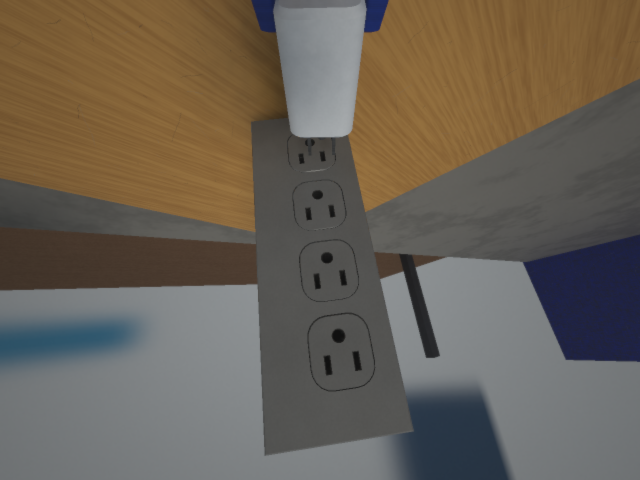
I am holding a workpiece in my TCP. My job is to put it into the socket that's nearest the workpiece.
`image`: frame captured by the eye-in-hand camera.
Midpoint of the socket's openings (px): [311, 150]
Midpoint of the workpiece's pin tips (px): [321, 144]
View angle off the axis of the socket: 41°
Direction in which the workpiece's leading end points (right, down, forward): [0.02, 0.46, 0.89]
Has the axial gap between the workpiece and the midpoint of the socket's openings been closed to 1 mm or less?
No
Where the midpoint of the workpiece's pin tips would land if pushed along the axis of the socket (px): [321, 155]
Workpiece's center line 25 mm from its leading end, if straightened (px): [322, 105]
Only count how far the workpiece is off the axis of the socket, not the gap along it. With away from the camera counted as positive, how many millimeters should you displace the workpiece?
4 mm
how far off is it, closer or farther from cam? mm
closer, 4 mm
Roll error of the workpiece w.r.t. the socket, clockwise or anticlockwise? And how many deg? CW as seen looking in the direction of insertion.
8° clockwise
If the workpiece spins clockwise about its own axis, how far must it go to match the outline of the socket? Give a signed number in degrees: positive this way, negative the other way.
-8
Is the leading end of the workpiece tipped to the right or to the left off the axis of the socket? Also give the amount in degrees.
1° right
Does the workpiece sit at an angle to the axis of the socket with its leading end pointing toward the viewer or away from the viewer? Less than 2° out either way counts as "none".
Toward
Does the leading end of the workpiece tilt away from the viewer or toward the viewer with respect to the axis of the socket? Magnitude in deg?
7° toward
